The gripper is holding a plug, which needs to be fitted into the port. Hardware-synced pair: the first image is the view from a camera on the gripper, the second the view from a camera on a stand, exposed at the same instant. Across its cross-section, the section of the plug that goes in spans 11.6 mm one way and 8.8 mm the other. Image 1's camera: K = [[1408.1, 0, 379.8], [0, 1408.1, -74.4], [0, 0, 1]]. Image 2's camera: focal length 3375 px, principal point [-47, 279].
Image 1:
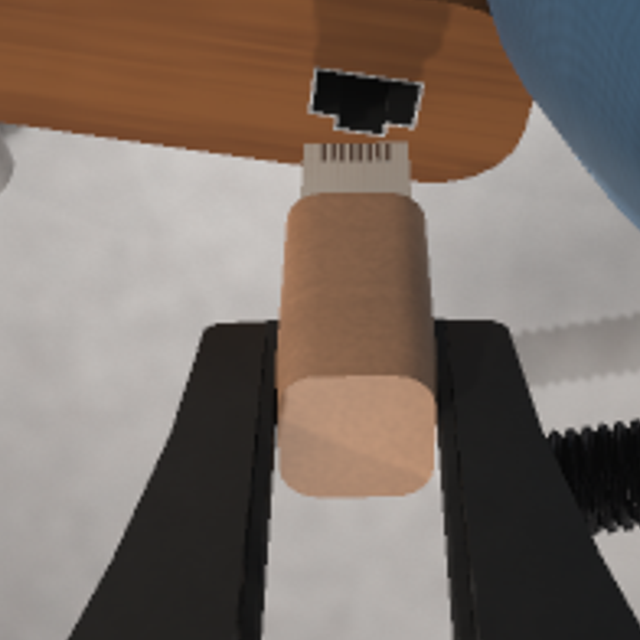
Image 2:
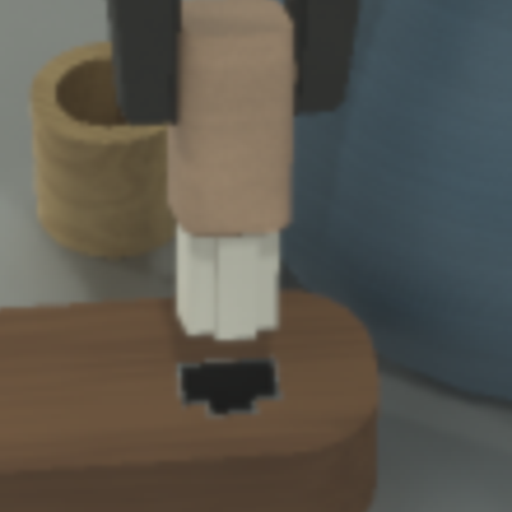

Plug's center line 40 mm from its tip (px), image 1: [356, 421]
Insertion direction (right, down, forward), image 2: [0.06, 0.74, 0.67]

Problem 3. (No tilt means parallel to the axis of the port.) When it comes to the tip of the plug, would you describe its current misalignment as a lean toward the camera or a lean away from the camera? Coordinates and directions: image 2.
Toward

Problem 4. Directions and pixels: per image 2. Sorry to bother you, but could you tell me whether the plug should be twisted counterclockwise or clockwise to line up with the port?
Clockwise

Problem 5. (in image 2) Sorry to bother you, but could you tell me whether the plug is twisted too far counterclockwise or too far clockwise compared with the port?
Counterclockwise
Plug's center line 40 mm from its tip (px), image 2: [232, 30]
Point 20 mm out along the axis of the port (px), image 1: [350, 233]
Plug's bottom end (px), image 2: [226, 321]
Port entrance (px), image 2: [228, 381]
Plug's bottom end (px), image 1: [355, 166]
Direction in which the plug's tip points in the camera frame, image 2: [0.02, 0.90, 0.43]
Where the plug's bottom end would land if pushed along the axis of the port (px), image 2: [227, 381]

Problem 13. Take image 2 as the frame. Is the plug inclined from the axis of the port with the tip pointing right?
No

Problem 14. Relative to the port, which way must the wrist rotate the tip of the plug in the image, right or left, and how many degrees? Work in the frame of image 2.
Right, 2 degrees
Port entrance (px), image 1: [365, 98]
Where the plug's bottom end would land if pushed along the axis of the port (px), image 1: [364, 97]

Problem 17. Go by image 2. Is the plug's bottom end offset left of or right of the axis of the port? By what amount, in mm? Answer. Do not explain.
0 mm
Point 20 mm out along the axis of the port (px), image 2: [227, 268]

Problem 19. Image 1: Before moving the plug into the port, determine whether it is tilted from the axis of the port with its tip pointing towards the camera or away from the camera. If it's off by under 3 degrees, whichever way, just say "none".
Away

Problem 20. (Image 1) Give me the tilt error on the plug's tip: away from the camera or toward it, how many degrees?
Away from the camera, 17°

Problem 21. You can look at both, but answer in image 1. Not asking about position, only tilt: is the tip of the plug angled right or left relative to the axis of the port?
Left

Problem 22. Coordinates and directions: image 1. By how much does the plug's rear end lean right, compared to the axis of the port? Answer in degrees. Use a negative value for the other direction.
4
